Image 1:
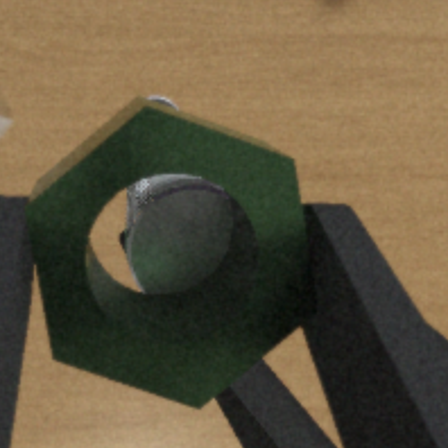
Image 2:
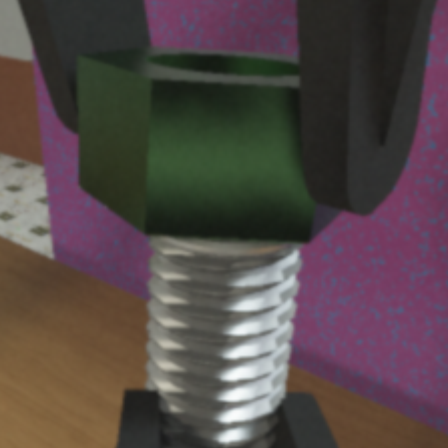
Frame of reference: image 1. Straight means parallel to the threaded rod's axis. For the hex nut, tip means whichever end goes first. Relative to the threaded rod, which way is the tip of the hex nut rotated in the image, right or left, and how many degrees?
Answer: Left, 2 degrees

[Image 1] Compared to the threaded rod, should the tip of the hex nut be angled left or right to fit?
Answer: Right.

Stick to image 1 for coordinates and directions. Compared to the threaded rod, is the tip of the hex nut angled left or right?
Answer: Left.

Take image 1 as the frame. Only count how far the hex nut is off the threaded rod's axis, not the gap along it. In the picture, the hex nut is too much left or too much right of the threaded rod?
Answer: Too much left

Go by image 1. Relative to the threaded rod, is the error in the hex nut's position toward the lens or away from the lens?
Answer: Toward the lens

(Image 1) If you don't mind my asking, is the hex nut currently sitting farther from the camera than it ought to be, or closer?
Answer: closer
